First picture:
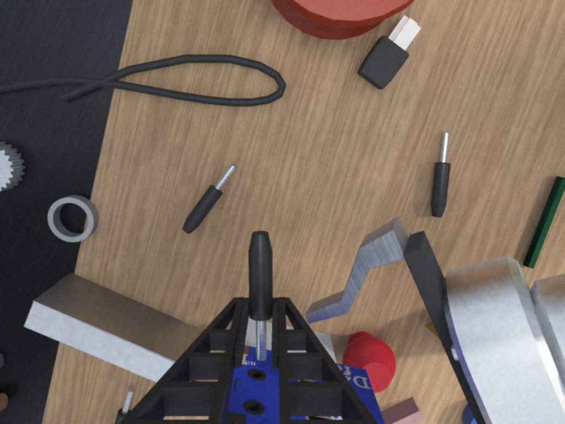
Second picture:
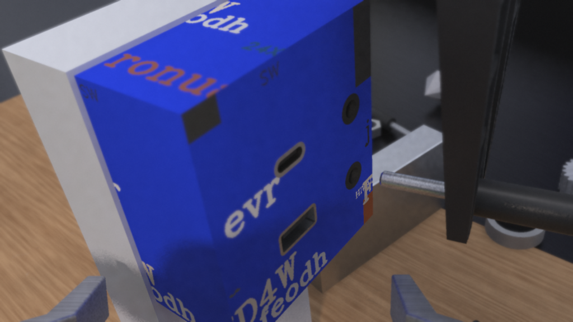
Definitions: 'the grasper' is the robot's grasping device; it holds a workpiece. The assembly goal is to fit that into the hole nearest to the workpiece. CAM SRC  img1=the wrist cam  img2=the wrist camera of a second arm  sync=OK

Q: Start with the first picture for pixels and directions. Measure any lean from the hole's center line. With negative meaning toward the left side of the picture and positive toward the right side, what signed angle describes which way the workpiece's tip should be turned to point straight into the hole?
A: -12°
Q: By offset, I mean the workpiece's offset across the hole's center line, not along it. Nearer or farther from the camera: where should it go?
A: farther
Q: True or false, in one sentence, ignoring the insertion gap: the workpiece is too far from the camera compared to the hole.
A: False, it is not too far from the camera.
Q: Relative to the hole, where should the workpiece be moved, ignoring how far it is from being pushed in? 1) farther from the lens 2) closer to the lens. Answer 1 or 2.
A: 1
